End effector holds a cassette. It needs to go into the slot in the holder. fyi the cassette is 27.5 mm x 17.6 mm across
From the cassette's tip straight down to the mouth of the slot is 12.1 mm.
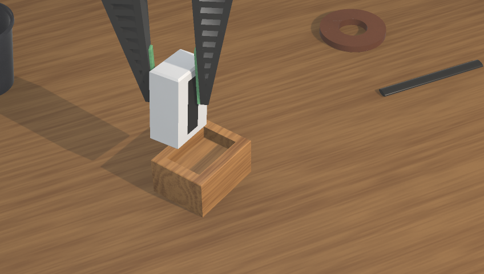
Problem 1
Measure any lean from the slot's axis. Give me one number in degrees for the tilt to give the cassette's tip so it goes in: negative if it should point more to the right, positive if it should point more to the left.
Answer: -3°
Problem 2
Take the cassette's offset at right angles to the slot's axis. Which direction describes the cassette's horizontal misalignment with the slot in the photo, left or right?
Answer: Left
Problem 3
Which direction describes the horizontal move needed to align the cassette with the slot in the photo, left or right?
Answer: Right
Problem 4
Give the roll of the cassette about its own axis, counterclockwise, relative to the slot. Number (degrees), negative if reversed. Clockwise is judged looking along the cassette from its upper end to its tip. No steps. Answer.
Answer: 6
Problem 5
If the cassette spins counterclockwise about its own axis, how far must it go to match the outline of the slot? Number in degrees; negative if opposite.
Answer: -6
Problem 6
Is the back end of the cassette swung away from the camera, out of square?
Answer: Yes
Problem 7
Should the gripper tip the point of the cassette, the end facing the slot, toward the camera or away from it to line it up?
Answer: Away from it
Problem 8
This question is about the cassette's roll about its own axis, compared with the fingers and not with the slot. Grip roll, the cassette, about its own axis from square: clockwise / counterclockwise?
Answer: clockwise
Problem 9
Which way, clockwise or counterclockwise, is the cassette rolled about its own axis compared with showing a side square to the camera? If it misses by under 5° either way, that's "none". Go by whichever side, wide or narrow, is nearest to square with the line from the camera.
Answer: clockwise
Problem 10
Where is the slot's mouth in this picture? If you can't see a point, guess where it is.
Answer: [201, 149]
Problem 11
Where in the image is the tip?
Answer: [178, 132]
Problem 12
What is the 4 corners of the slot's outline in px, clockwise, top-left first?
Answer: [166, 158], [203, 126], [235, 142], [199, 174]
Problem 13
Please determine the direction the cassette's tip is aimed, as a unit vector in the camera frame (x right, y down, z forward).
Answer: [-0.04, 0.82, 0.58]
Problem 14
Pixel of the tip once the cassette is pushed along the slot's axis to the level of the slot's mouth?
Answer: [179, 149]
